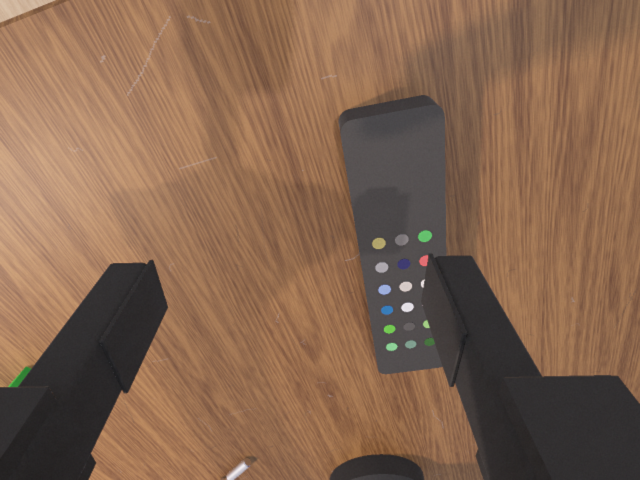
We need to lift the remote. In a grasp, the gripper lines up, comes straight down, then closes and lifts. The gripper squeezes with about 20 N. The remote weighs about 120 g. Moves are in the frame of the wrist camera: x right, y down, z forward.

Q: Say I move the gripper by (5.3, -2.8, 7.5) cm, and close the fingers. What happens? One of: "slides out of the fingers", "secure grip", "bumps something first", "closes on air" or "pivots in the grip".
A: secure grip

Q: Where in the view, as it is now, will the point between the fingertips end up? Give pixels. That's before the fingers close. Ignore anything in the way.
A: (405, 210)

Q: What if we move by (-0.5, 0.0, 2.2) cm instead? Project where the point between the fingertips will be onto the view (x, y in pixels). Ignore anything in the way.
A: (283, 275)

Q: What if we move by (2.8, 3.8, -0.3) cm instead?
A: (381, 402)

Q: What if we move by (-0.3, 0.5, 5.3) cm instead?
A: (293, 280)

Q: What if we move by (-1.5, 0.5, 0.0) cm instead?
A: (245, 296)

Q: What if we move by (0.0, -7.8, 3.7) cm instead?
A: (298, 84)

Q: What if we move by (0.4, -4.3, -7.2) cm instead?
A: (282, 21)

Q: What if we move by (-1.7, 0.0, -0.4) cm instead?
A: (235, 282)

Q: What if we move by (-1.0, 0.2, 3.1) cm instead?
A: (272, 277)
